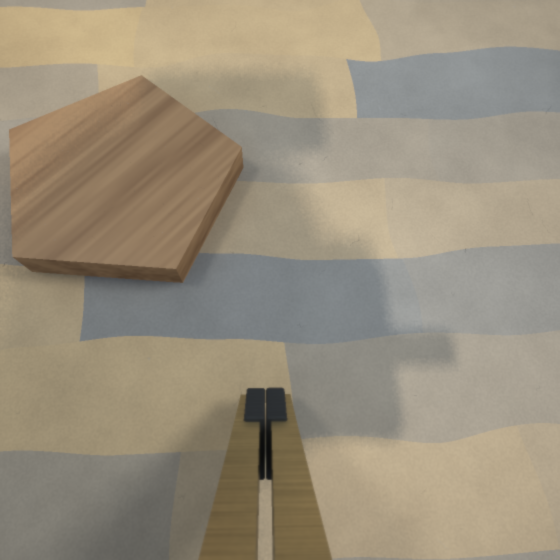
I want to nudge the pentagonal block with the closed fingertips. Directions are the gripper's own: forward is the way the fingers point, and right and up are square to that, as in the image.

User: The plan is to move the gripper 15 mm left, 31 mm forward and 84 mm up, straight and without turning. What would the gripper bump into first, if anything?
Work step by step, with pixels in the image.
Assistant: Path of the gripper's tip: (265, 415) to (221, 134)
Height above the table: 7 mm to 26 mm
Nothing is in the way.
Answer: Nothing
